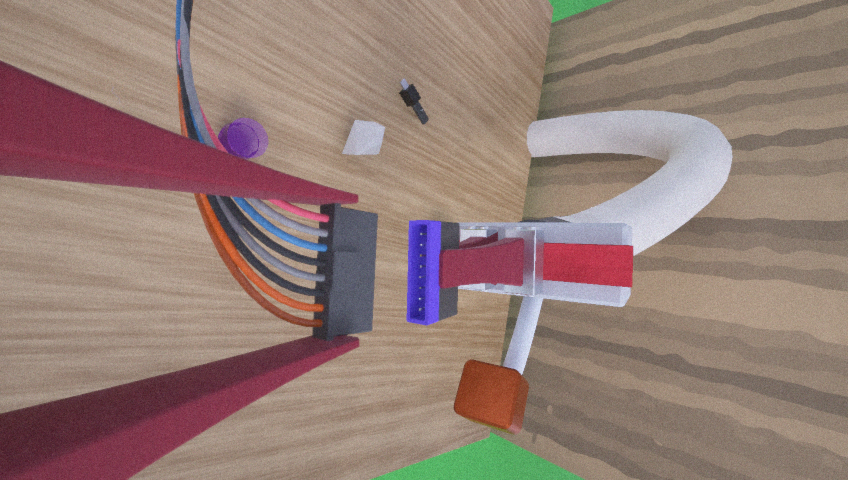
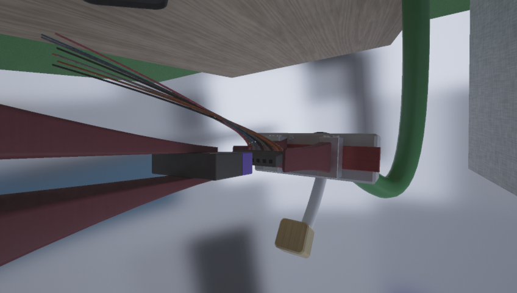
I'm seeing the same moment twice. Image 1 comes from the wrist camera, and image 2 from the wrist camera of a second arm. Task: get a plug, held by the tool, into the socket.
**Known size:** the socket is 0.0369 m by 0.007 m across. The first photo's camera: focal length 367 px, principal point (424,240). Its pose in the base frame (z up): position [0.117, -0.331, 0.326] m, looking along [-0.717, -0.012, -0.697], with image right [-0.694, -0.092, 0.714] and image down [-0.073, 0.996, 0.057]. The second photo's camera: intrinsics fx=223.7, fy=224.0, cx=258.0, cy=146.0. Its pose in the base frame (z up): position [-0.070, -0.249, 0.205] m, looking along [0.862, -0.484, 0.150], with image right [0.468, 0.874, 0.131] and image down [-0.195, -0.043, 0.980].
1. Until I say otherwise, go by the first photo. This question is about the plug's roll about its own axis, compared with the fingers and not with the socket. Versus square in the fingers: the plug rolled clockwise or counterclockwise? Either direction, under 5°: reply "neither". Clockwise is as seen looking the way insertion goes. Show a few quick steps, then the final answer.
Across its leading end, its midline runs from (365,330) to (371,214)
Square in the fingers, that would run from (365,330) to (371,214)
So it's rolled about 0°
So: neither
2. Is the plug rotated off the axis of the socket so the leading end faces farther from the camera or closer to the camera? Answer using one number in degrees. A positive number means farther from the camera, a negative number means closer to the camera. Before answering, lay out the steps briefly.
If it were straight, the plug would be seen about 42° from end-on
It's seen about 49° from end-on
Its tail end leans 49 - 42 = 7° farther from the camera, so its leading end points closer to the camera
So: -7
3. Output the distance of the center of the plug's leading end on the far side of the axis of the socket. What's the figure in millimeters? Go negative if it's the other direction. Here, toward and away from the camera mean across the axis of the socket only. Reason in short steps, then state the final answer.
The first photo: leading end at (368,271), socket at (418,272)
The second photo: leading end at (249,160), socket at (219,161)
Let g be the gap along the axis, d the offset away from the first photo's camera, and s the offset downward in the first photo
s ≈ -2.2 mm
In the first photo it looks 15.6 mm out along the axis: 0.56 g + 0.83 d + 0.01 s = 15.6
In the second photo it looks 0.6 mm across the axis (down is positive): -0.96 d + 0.26 s = 0.6
Solving: g = 29.7 mm, d = -1.2 mm
So: -1.2
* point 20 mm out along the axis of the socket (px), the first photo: (385,276)
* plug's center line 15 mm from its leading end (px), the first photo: (328,270)
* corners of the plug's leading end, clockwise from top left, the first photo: (364,214), (378,213), (372,331), (358,328)
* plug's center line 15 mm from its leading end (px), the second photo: (260,155)
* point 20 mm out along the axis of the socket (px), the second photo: (243,159)
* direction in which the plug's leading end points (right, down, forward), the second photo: [-0.46, 0.13, -0.88]
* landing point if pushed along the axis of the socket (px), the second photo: (216,163)
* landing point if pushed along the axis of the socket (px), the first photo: (420,266)
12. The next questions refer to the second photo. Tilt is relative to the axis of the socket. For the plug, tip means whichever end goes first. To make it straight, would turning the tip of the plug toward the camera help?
No
